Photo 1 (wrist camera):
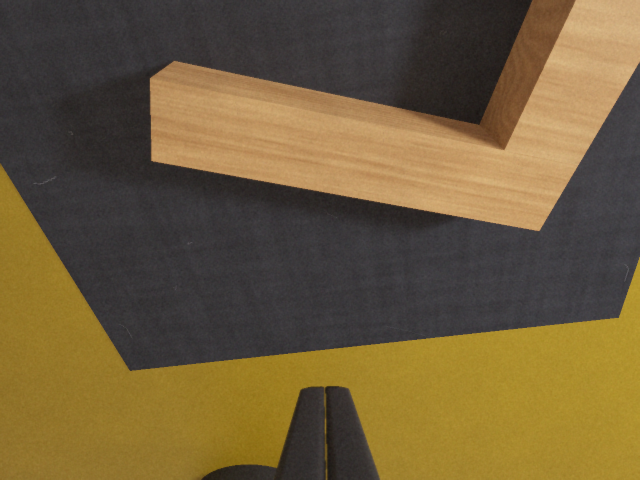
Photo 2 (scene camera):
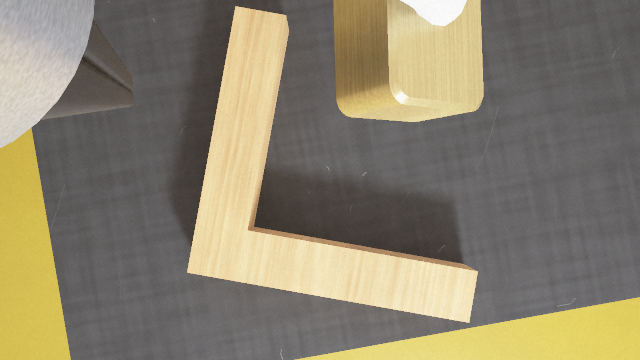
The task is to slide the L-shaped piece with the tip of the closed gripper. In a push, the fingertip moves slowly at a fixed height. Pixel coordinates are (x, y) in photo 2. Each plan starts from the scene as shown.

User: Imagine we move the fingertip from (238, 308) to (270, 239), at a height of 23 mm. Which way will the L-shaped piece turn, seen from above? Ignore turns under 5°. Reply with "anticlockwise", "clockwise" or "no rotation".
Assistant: no rotation

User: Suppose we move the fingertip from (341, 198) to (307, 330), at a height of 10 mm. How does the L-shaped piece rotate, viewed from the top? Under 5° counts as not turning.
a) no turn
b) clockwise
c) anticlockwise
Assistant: b

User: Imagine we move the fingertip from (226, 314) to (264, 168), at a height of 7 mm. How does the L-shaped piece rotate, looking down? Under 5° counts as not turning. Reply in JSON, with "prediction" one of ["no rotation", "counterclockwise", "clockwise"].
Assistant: {"prediction": "clockwise"}
